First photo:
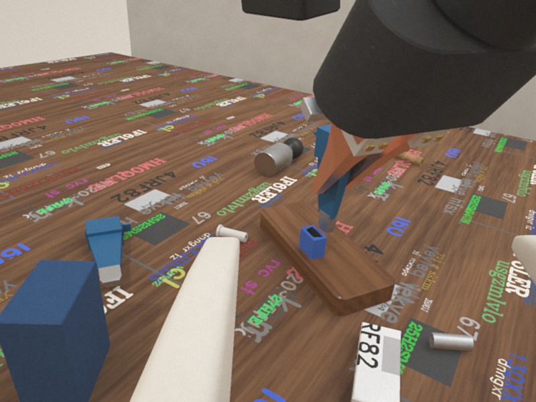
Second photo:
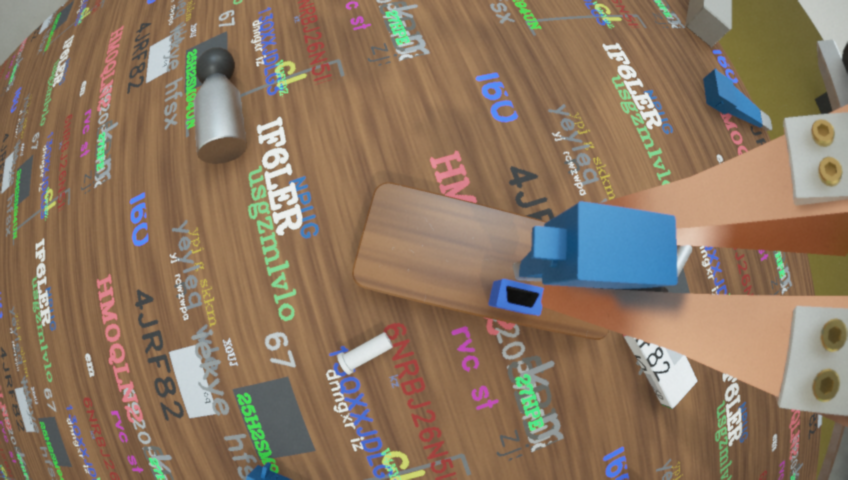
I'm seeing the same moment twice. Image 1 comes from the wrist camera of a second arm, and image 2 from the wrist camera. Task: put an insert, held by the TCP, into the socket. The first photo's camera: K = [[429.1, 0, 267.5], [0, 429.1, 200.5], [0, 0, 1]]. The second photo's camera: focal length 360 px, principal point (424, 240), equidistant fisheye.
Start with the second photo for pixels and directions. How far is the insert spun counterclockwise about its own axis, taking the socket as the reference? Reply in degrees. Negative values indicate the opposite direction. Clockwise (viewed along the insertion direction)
+8.8
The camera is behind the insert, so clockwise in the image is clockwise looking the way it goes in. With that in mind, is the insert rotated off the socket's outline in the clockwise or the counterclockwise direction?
It's rotated off in the counterclockwise direction.
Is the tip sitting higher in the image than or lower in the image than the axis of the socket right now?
higher
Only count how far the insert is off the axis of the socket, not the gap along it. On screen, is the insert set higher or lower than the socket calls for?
higher
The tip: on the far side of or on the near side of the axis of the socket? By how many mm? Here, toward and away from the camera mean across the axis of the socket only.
far side, 3.1 mm
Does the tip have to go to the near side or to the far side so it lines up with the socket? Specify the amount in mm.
near side, 3.1 mm
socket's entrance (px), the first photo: (313, 232)
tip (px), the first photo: (325, 229)
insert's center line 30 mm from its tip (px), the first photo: (330, 191)
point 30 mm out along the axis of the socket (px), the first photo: (318, 194)
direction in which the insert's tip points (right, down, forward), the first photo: [-0.05, 0.88, 0.48]
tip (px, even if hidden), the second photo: (526, 273)
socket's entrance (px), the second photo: (521, 297)
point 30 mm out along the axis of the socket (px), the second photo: (549, 296)
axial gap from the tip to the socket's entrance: 0.2 mm
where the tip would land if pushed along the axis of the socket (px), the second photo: (526, 273)
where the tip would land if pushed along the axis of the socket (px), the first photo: (325, 229)
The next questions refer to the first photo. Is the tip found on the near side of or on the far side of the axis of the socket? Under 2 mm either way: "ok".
far side
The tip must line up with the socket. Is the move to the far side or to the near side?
near side
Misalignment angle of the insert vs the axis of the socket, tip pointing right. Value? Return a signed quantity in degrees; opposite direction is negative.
0.0
